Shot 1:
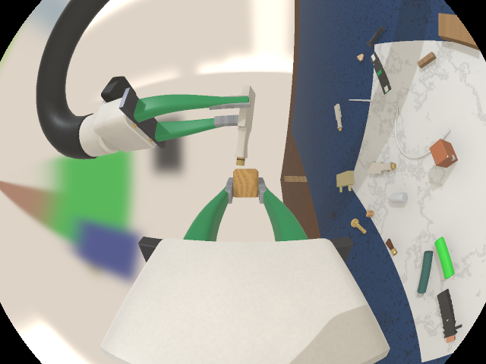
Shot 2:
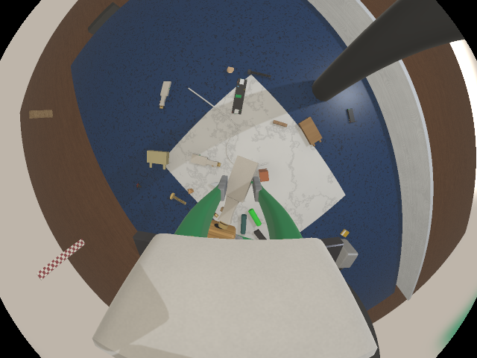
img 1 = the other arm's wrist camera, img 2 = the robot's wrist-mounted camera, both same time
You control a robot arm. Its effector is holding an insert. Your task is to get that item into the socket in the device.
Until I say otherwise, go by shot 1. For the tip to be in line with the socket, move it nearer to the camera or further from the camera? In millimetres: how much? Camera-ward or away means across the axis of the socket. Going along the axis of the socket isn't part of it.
Further, 3.1 mm

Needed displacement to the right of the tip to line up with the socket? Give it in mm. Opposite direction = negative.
4.7

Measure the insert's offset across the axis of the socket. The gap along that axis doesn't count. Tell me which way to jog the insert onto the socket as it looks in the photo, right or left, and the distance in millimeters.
Right, 4.7 millimeters

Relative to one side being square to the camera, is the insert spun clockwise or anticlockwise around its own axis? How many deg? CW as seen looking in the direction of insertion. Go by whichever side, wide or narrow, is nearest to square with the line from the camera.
Hard to tell from this view: somewhere between 57.0° clockwise and 13.0° clockwise. I'd look again from closer, or from another side.

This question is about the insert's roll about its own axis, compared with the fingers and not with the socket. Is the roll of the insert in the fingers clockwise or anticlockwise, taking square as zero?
Clockwise

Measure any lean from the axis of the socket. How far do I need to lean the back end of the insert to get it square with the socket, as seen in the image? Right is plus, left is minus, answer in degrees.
-7.1°

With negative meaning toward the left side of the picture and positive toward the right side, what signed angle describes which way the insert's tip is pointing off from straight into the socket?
-7.1°

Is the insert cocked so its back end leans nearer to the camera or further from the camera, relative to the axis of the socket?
Nearer

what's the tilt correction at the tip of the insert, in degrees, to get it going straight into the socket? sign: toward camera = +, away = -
+2.2°

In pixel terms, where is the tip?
(240, 165)

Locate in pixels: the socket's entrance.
(245, 168)

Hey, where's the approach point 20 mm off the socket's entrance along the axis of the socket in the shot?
(245, 147)

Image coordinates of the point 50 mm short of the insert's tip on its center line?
(246, 113)

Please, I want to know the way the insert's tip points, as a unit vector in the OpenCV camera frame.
[-0.12, 0.99, 0.12]

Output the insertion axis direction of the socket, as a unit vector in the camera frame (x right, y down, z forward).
[0.00, 1.00, 0.08]

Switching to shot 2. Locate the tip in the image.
(222, 227)

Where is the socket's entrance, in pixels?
(219, 226)

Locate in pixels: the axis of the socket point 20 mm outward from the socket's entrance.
(224, 211)

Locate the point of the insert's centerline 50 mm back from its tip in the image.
(239, 183)

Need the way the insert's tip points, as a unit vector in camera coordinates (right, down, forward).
[-0.35, 0.92, 0.15]

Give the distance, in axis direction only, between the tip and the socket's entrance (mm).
3.1 mm

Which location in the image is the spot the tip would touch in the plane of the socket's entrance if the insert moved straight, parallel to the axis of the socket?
(221, 229)

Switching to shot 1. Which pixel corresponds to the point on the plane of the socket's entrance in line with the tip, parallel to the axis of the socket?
(240, 168)

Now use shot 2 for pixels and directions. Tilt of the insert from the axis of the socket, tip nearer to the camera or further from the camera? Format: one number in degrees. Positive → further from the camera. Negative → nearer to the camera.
-7.2

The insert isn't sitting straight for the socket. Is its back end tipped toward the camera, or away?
Away
